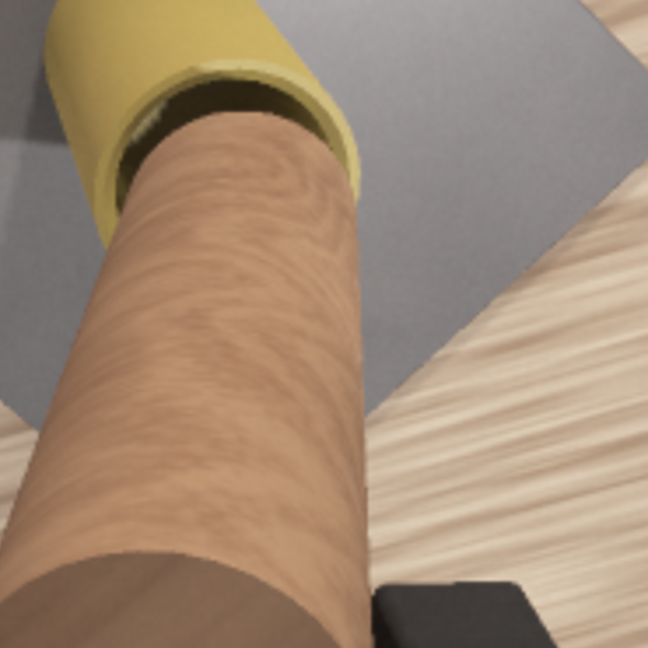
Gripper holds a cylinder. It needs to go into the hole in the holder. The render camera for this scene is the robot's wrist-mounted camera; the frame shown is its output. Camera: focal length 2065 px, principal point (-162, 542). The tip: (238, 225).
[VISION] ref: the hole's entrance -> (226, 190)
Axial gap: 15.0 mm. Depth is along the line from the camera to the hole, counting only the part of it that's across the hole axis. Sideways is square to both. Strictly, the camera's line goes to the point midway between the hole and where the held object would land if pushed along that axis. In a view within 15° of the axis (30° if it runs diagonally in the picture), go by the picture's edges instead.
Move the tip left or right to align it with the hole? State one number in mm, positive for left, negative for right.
-0.6
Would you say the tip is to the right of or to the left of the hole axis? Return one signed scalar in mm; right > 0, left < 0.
-0.6
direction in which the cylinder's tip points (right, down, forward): [0.22, -0.40, 0.89]
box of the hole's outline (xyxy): [117, 82, 336, 293]
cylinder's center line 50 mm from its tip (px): (216, 361)
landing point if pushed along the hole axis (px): (218, 186)
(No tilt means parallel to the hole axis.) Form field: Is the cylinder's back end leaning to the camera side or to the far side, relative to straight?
The back end leans 9° to the camera side.
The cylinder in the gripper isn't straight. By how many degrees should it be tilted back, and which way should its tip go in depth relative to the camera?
9°, tip toward the camera
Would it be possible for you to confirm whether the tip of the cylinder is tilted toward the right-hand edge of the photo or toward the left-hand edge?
It is tilted toward the right-hand edge.
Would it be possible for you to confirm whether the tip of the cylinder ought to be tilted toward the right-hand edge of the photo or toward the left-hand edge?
It ought to be tilted toward the left-hand edge.
